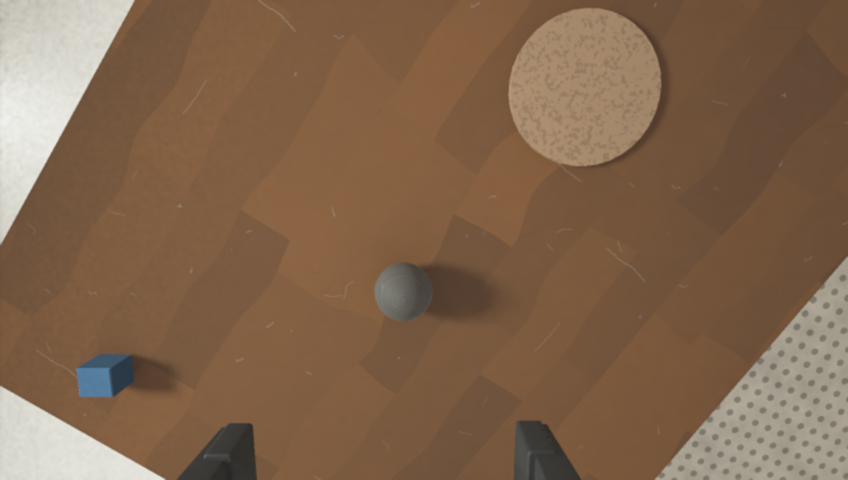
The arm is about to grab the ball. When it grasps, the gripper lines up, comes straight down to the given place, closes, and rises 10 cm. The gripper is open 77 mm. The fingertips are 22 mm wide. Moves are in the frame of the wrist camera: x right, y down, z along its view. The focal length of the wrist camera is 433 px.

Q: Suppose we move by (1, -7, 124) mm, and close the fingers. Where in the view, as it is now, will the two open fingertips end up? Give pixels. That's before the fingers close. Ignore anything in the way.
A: (339, 341) and (470, 340)

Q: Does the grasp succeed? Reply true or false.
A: false

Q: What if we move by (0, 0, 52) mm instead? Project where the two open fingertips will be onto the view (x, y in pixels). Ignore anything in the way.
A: (304, 397) and (488, 396)

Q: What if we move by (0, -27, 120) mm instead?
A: (337, 307) and (470, 306)

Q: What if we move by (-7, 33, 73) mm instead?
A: (301, 451) and (466, 449)
